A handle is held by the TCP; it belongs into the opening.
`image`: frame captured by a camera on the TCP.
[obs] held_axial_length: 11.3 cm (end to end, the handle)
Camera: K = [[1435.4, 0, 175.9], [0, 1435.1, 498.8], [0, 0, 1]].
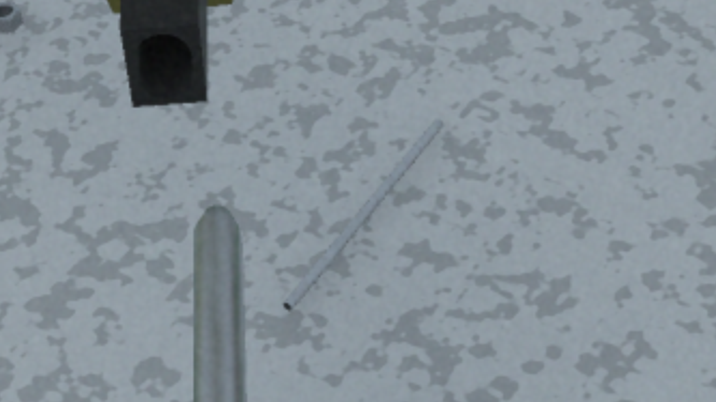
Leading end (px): (218, 220)
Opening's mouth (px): (164, 67)
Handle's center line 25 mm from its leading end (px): (219, 357)
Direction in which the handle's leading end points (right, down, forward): [0.01, -0.82, 0.57]
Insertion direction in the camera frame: [0.01, -0.82, 0.57]
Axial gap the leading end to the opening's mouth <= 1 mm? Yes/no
No
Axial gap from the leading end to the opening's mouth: 28.8 mm
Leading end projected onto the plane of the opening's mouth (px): (216, 84)
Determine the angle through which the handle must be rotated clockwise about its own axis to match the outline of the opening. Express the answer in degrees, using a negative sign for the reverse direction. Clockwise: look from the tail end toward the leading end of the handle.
3
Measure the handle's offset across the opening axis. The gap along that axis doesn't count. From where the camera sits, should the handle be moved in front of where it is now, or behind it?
in front
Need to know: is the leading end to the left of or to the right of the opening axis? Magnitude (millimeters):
Right, 7.8 mm
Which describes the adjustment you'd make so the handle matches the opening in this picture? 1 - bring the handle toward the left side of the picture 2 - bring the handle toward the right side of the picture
1
